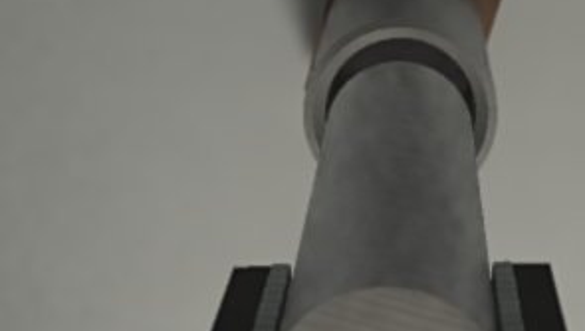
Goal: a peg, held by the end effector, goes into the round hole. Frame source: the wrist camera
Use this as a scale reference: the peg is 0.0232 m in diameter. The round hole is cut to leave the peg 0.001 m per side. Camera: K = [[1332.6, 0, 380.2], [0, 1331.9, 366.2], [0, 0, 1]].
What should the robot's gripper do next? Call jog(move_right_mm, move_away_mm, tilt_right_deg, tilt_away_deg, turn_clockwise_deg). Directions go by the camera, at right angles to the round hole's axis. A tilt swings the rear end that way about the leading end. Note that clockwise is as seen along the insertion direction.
jog(0.0, 0.0, 0, 0, 0)
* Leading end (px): (399, 134)
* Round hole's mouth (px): (400, 116)
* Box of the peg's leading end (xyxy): [327, 62, 471, 203]
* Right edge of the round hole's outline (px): (476, 120)
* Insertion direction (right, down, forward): [0.03, -0.44, 0.90]
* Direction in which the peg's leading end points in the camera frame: [0.03, -0.44, 0.90]
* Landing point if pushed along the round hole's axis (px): (400, 116)
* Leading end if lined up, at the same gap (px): (399, 134)
